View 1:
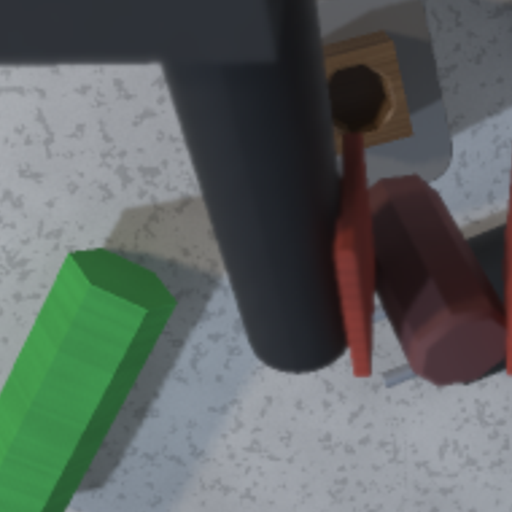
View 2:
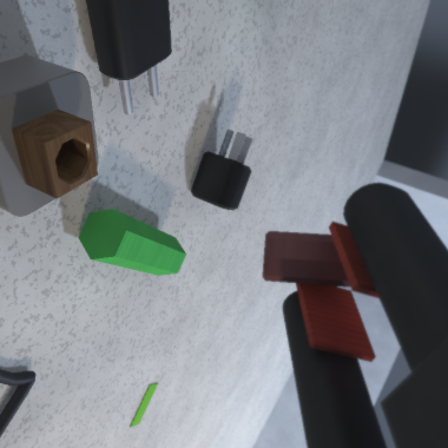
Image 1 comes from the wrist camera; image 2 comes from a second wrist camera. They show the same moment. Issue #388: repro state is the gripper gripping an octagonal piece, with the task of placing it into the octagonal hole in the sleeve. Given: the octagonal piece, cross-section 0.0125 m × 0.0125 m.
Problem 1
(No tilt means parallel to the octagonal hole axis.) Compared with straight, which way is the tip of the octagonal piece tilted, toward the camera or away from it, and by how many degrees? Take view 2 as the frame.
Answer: Toward the camera, 14°
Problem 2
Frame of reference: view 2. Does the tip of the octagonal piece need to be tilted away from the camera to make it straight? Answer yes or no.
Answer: yes
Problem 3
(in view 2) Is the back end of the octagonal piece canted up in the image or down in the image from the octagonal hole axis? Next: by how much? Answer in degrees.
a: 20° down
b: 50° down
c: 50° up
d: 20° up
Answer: d
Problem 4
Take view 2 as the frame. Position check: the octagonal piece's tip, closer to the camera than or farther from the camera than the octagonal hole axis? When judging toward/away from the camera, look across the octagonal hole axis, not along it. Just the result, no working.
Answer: Farther
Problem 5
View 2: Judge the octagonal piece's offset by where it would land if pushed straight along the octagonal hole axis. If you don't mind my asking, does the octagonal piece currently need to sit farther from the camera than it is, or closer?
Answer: closer
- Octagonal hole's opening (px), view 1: [357, 101]
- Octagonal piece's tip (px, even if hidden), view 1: [391, 209]
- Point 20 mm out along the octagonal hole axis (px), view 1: [370, 125]
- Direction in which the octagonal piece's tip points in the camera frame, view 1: [-0.33, -0.73, 0.60]
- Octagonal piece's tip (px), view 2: [264, 255]
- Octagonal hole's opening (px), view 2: [74, 160]
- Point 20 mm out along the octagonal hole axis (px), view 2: [122, 181]
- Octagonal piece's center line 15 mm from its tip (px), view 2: [320, 259]
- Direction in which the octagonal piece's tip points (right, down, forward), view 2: [-0.99, -0.07, 0.13]
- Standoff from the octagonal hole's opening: 69.7 mm
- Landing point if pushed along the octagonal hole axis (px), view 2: [73, 171]
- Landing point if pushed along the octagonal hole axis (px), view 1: [339, 100]
